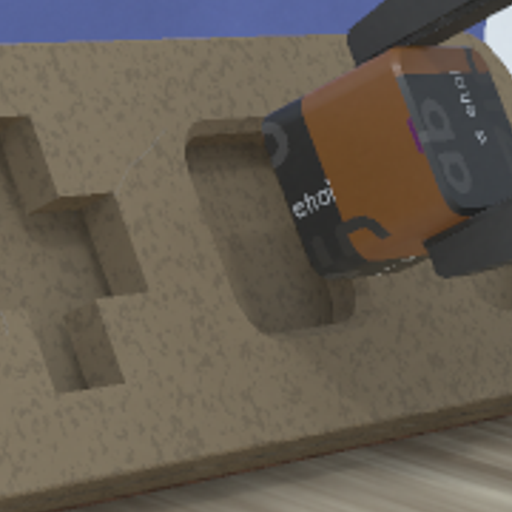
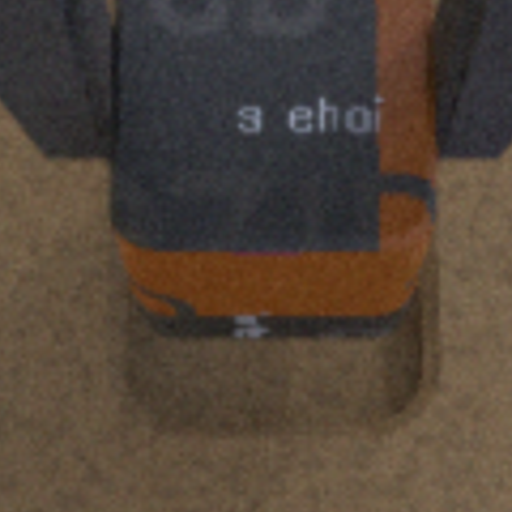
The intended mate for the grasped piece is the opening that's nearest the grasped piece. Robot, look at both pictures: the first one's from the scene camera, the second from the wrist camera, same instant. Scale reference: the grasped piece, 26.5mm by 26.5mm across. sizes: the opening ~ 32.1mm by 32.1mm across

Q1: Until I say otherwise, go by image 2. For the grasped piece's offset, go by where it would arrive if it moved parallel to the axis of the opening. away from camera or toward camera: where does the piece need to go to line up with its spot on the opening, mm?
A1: toward camera, 2.2 mm

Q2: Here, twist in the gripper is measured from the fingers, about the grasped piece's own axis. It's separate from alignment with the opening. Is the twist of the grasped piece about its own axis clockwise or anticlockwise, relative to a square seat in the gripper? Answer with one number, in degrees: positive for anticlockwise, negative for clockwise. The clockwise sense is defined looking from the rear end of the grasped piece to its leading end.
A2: 0.0

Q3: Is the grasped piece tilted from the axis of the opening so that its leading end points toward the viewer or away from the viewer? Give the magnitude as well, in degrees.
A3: 1.5 degrees away

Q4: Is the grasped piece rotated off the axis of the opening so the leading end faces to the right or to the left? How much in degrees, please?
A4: 0.1 degrees right
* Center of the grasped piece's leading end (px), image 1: (330, 196)
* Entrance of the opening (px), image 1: (279, 225)
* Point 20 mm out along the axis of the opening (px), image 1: (379, 173)
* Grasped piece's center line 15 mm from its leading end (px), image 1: (408, 156)
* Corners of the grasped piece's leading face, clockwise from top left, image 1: (256, 122), (346, 117), (403, 268), (314, 278)
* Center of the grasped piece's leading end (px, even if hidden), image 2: (273, 214)
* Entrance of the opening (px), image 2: (273, 278)
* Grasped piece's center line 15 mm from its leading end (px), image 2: (272, 150)
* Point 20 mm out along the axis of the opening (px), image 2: (274, 201)
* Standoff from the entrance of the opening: 11.9 mm
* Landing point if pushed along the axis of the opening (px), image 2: (273, 258)
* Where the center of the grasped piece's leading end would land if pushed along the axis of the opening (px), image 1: (271, 226)
